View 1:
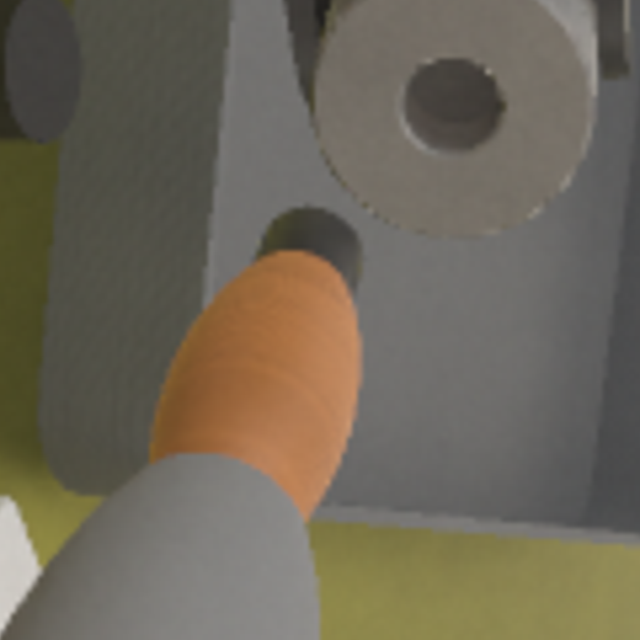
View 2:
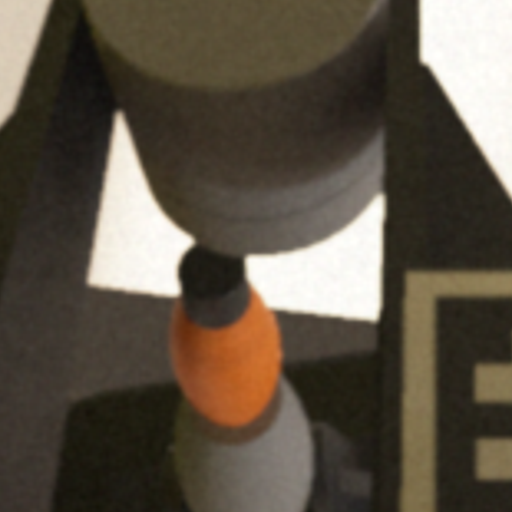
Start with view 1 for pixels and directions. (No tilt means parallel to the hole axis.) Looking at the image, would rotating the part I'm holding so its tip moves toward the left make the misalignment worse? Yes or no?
No
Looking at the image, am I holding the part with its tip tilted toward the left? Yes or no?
No
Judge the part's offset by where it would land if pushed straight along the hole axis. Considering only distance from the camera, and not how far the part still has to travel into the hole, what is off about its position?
It is too far from the camera
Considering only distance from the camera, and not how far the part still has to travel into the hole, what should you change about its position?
Move it closer to the camera
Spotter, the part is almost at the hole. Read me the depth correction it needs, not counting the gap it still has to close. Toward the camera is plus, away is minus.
+1.9 mm
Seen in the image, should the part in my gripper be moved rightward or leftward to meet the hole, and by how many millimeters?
Rightward, 7.0 mm
